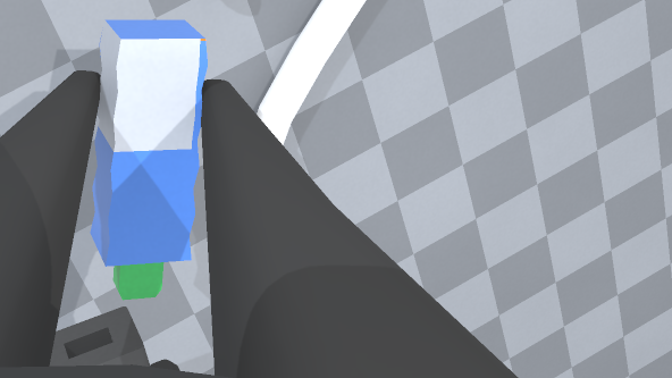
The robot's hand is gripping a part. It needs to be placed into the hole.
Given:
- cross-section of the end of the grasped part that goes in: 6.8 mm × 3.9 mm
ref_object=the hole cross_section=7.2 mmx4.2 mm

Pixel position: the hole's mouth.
(88,342)
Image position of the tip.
(136,293)
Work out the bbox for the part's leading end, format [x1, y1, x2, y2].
[118, 287, 155, 300]
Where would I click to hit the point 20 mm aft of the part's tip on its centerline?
(144,174)
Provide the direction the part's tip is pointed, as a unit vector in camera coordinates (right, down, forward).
[-0.08, 0.94, 0.32]
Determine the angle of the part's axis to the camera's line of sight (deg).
61
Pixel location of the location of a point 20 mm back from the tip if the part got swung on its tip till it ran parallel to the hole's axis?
(103,183)
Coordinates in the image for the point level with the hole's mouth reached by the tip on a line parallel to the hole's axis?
(141,309)
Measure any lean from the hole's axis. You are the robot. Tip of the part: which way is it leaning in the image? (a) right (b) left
b
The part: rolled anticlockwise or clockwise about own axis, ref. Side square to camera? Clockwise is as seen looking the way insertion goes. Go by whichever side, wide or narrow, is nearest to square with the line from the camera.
Anticlockwise
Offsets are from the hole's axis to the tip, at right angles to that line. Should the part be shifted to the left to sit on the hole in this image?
Yes
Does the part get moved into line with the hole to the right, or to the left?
left
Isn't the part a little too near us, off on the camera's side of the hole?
No
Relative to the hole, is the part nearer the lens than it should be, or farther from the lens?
Farther
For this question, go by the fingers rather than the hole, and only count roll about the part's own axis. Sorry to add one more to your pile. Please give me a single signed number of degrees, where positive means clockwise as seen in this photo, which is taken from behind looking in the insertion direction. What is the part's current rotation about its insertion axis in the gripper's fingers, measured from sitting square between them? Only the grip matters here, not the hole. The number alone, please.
-16
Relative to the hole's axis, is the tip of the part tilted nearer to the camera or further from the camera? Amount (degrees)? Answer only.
1 degree nearer
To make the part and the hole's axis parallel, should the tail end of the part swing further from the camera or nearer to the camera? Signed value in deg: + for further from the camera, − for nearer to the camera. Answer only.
-1
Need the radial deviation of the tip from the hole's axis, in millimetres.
10
